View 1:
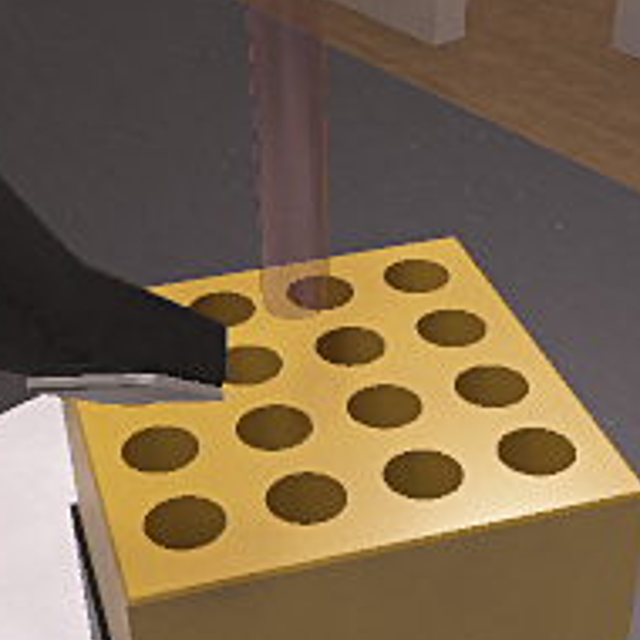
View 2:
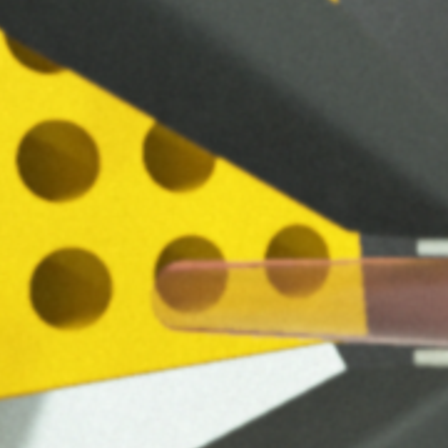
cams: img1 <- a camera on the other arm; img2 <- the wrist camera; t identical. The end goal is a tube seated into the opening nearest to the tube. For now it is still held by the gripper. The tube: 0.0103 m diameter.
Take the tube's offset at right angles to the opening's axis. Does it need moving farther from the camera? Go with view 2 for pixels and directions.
Yes.
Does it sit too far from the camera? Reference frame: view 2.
No.
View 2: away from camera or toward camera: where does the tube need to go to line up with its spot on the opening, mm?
away from camera, 0.8 mm
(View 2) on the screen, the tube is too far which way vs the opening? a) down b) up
a
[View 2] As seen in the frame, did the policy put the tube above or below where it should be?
Below
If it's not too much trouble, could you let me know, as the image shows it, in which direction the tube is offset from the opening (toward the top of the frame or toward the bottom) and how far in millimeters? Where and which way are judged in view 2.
Toward the bottom of the frame, 1.1 mm
